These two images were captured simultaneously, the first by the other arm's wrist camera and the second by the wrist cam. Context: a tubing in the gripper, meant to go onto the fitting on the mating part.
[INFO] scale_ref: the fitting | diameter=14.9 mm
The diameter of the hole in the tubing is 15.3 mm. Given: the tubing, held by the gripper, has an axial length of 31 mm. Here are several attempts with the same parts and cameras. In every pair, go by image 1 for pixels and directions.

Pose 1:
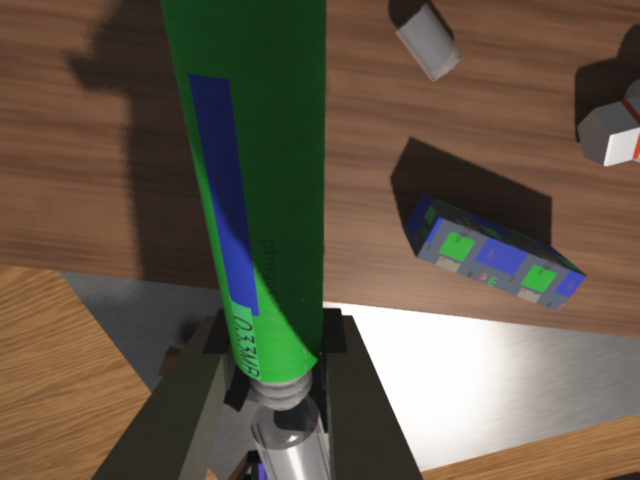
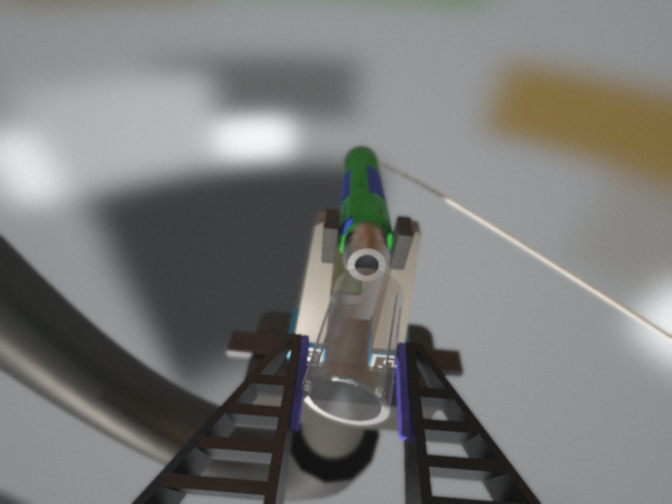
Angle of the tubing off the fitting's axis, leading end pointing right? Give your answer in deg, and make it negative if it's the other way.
-8.2
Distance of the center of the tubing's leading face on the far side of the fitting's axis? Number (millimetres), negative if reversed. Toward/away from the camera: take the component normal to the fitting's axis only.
0.1
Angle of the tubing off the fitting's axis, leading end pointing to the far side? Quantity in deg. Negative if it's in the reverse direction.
13.2
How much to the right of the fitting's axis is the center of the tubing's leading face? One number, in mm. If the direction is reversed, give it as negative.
-0.1
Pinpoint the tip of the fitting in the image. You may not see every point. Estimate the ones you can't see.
x=282, y=388
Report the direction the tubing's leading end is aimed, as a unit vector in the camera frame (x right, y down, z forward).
[-0.17, -0.88, -0.44]

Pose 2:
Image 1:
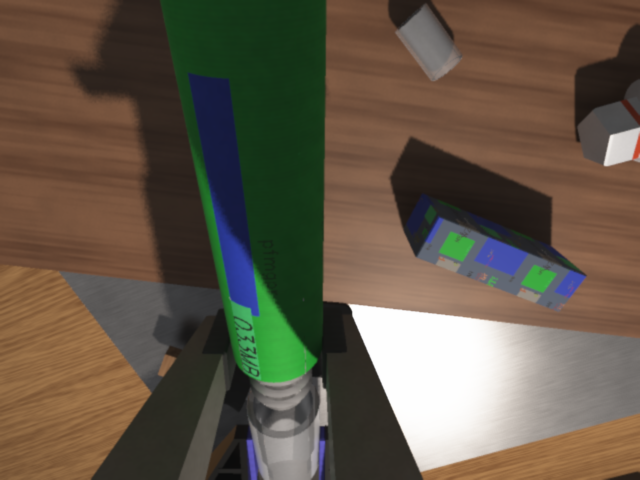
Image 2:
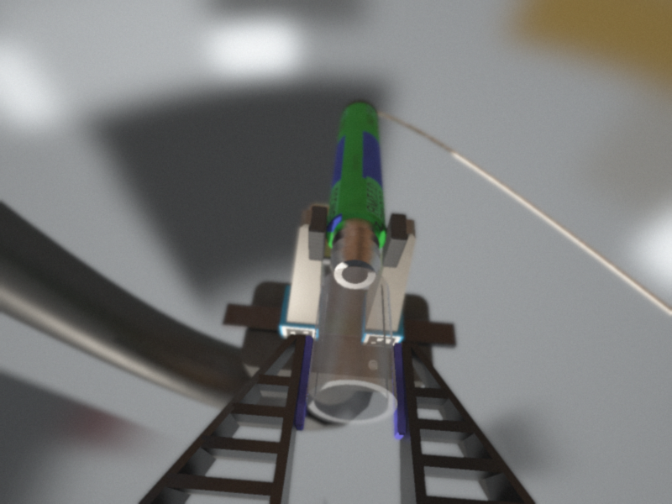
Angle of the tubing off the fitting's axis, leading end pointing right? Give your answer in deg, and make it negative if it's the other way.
-0.1
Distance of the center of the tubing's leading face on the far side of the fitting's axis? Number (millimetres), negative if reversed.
-0.1
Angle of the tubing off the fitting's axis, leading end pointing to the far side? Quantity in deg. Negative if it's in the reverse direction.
-0.1
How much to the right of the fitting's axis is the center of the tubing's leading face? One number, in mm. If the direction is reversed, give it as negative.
-0.1
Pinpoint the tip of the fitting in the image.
x=282, y=388
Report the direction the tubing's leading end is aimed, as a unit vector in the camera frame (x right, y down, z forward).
[0.00, -0.78, -0.62]

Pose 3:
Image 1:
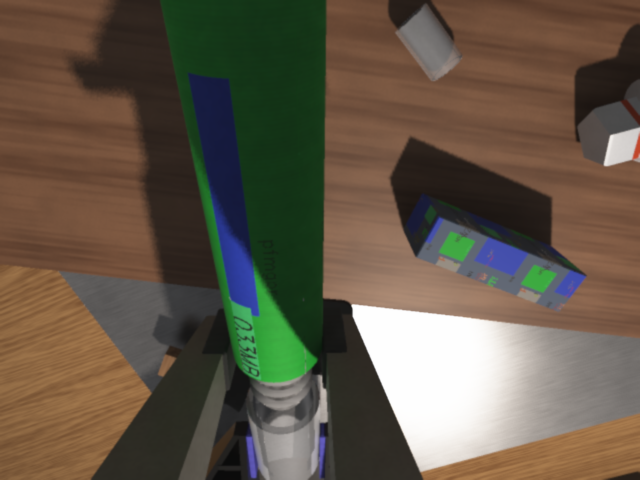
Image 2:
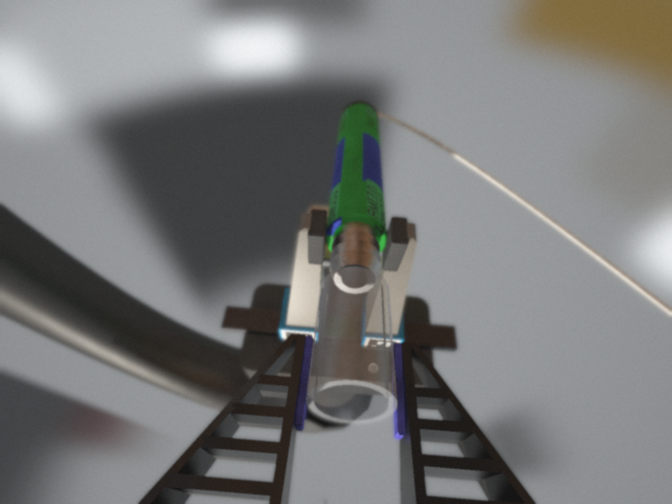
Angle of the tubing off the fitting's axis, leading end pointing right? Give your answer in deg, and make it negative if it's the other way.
0.0
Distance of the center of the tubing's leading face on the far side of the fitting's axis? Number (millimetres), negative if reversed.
0.0
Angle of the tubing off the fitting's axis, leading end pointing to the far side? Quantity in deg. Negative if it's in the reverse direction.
0.0
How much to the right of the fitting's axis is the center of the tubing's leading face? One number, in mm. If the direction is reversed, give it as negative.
0.0
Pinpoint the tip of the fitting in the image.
x=282, y=388
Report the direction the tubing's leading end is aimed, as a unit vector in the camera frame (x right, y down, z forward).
[0.00, -0.79, -0.62]

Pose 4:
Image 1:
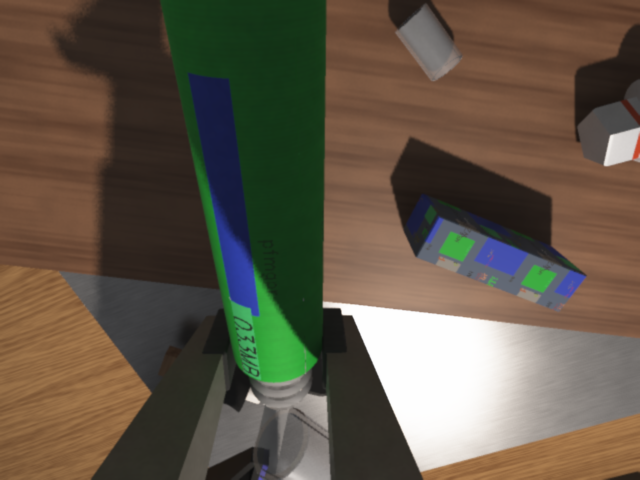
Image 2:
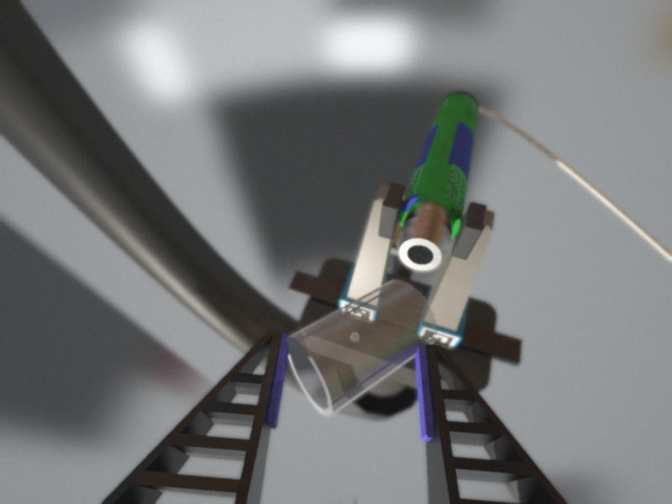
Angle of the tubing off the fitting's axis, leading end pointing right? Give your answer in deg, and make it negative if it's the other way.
-34.0
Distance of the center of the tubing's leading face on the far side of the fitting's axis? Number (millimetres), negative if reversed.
-5.0
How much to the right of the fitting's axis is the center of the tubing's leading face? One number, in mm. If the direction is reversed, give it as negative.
-2.0
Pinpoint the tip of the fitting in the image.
x=282, y=388
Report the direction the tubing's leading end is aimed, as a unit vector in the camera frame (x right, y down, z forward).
[-0.56, -0.64, -0.52]
